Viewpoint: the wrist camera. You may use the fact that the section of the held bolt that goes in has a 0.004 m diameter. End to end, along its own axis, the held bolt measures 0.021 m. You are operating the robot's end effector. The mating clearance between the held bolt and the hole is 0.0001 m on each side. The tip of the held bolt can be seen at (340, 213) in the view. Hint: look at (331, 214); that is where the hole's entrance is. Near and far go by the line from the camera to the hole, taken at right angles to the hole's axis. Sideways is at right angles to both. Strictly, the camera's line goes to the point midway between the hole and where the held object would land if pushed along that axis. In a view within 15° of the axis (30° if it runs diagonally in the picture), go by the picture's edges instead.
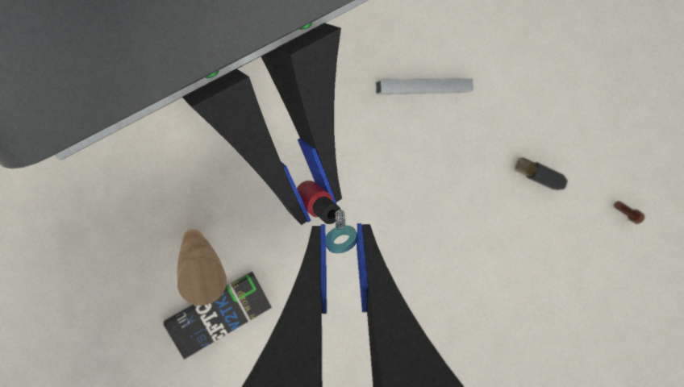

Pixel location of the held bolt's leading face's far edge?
(343, 216)
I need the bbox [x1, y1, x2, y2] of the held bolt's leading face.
[335, 209, 345, 217]
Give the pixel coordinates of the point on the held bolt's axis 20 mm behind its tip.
(341, 249)
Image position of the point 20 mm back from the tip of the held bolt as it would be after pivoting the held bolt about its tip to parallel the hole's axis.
(368, 236)
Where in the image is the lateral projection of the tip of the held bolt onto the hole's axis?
(336, 218)
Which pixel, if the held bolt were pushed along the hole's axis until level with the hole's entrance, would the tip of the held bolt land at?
(335, 209)
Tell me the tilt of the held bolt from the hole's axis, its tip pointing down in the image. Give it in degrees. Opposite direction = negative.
-28.7
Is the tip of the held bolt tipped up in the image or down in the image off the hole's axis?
up
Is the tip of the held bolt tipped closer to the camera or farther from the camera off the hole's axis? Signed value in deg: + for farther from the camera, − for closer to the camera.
10.2
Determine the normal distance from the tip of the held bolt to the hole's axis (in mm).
2.4 mm
